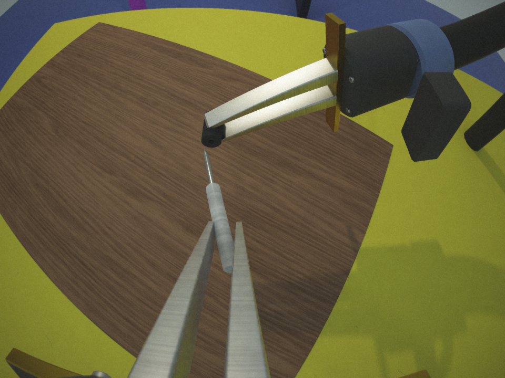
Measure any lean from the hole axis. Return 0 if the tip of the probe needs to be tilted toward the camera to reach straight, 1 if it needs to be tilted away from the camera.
0
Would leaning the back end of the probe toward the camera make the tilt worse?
Yes
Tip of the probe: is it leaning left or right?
Left.
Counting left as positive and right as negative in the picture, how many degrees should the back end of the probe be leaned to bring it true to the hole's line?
13°
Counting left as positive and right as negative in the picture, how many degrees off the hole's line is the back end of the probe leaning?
-13°
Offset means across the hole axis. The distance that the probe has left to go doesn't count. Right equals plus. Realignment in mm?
4.0 mm
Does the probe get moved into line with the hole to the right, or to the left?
right
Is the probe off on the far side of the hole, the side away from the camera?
No
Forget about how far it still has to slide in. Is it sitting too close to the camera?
Yes
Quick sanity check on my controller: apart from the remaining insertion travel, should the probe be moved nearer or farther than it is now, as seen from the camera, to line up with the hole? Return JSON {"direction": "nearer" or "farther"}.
{"direction": "farther"}
